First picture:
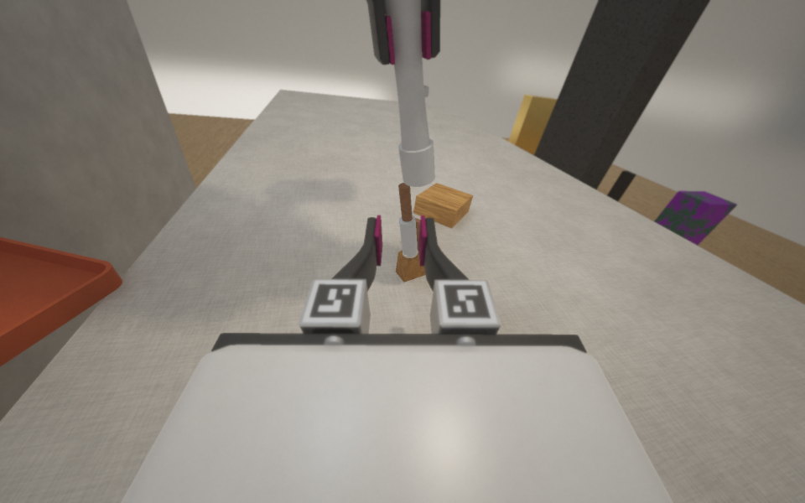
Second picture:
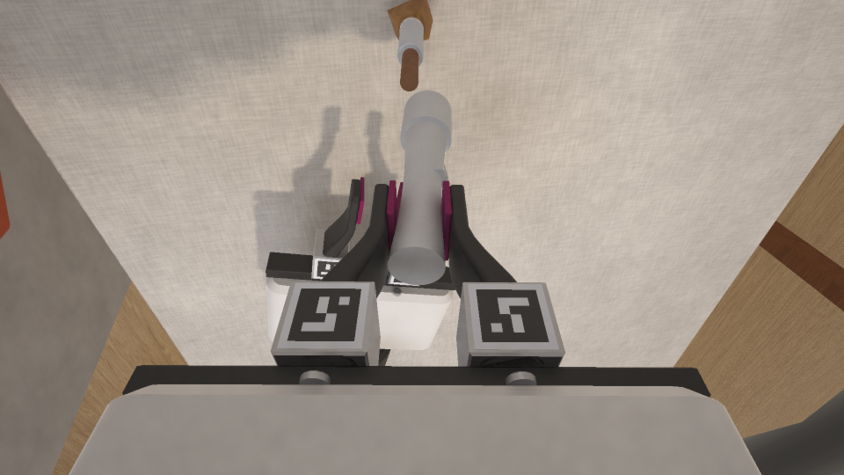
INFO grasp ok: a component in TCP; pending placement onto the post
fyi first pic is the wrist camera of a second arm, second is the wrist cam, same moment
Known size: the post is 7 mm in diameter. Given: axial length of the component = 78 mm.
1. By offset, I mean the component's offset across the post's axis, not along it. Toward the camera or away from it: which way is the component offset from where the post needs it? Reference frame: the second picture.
Away

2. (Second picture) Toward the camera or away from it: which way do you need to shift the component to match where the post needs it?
Toward

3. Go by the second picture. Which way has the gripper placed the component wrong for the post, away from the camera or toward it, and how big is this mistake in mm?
Away from the camera, 8.2 mm.

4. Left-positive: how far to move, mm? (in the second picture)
7.3 mm

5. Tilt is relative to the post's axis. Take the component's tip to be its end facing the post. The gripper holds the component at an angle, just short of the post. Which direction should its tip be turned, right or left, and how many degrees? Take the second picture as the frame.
Left, 3 degrees

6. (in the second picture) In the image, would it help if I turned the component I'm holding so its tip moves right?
No
